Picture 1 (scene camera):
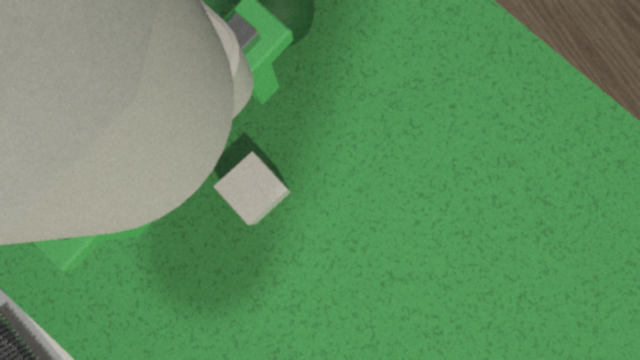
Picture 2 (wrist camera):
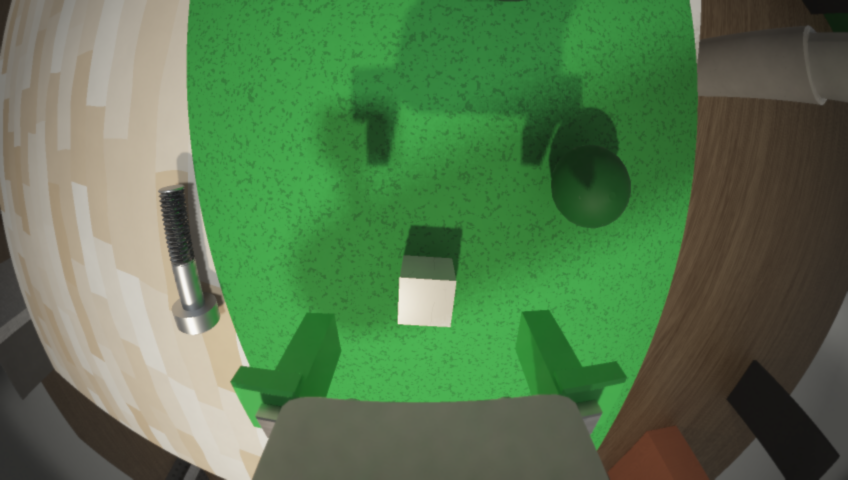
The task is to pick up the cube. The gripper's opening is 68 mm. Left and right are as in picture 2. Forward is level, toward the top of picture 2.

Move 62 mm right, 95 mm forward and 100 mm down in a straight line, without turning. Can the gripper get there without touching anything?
No.
